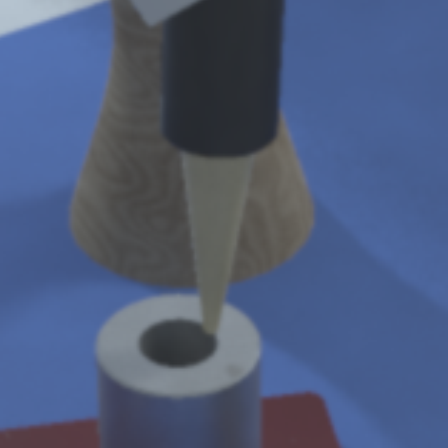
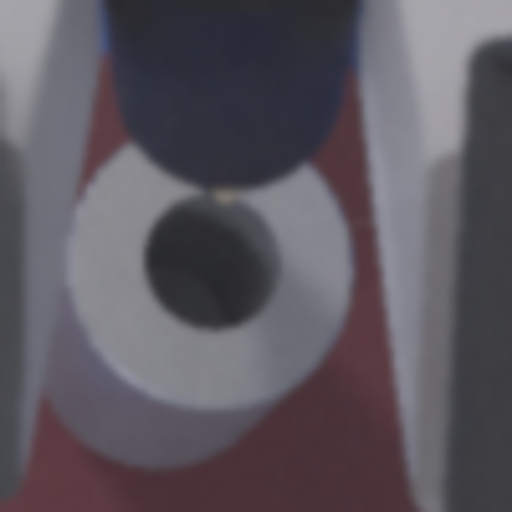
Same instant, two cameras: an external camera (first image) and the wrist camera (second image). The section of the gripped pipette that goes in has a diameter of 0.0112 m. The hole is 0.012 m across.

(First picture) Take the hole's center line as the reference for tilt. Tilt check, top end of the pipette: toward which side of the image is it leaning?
Right
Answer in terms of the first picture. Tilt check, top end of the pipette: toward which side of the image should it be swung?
Left
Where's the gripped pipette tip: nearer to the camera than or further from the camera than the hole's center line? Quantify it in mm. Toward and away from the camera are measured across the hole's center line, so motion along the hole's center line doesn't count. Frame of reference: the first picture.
nearer, 2 mm
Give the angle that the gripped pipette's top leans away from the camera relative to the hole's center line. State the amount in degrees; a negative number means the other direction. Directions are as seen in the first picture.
8
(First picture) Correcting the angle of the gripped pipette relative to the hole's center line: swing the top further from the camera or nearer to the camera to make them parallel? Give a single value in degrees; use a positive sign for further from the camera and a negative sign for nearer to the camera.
-8
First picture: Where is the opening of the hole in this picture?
(178, 343)
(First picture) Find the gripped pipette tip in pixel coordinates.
(210, 329)
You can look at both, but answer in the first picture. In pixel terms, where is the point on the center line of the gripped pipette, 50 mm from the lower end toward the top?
(223, 17)
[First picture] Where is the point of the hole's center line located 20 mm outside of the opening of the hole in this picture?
(176, 235)
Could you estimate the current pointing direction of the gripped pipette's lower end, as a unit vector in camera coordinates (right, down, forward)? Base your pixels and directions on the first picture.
[-0.01, 0.85, 0.53]
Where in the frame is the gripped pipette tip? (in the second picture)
(225, 189)
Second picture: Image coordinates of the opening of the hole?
(212, 261)
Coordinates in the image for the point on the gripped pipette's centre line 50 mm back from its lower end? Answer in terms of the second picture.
(231, 5)
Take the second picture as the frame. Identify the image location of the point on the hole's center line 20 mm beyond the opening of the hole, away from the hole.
(250, 206)
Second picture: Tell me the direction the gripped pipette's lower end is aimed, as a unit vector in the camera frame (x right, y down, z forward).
[0.00, 0.41, 0.91]
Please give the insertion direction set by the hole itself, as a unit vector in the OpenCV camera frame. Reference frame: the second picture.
[-0.15, 0.40, 0.90]
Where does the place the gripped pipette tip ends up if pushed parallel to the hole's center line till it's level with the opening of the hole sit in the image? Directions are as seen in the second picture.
(218, 200)
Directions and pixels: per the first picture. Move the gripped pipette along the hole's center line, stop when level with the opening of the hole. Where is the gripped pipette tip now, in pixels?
(211, 351)
